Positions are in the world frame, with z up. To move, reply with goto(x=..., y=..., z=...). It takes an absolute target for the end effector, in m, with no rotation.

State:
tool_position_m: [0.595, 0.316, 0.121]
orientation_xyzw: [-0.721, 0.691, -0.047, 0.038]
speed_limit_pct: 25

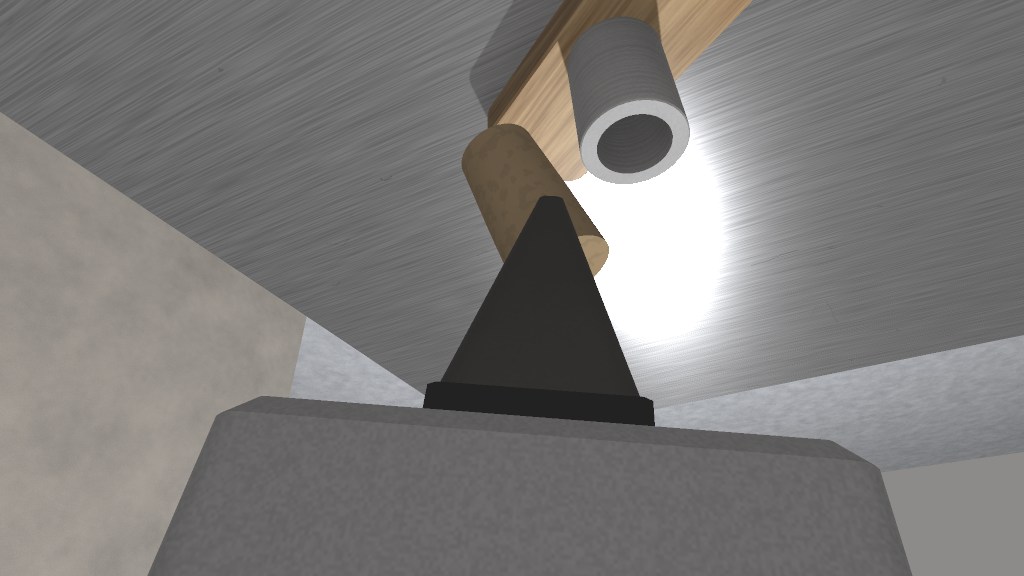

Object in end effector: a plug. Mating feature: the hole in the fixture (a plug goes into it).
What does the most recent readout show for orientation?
[-0.721, 0.691, -0.047, 0.038]
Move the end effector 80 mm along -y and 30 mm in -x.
goto(x=0.565, y=0.236, z=0.121)
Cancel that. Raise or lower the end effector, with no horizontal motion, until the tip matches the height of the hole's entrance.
goto(x=0.595, y=0.316, z=0.105)
